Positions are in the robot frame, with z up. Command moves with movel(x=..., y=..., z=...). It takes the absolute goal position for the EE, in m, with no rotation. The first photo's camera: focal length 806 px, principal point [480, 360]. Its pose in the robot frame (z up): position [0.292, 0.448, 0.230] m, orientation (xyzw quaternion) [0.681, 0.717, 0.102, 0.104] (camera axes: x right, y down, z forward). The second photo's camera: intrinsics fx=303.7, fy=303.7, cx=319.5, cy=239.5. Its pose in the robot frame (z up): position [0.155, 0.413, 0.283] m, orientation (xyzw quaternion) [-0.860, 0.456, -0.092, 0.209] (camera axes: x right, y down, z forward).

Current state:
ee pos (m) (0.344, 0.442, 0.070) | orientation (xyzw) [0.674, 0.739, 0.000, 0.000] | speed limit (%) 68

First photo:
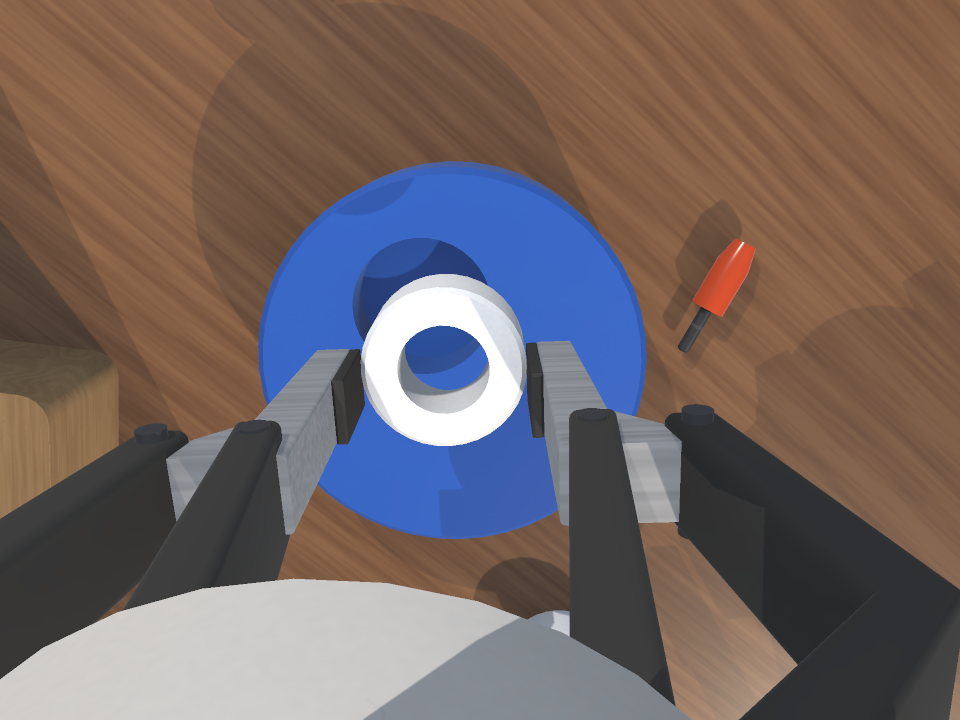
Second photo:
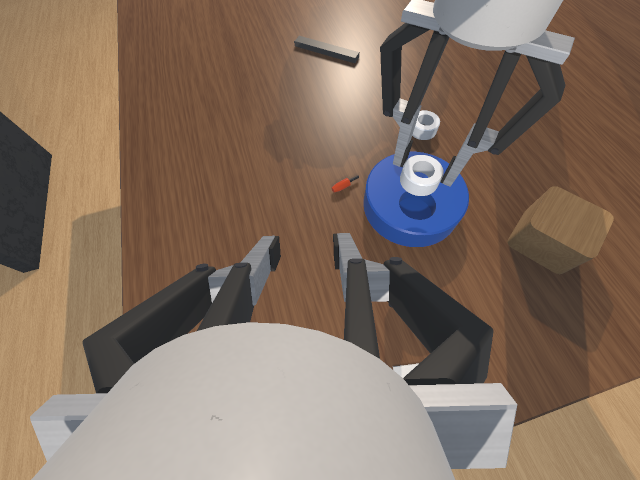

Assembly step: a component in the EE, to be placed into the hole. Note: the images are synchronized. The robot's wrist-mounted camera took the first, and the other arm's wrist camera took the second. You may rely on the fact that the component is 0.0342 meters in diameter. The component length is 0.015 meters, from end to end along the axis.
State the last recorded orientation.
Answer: [0.674, 0.739, 0.000, 0.000]
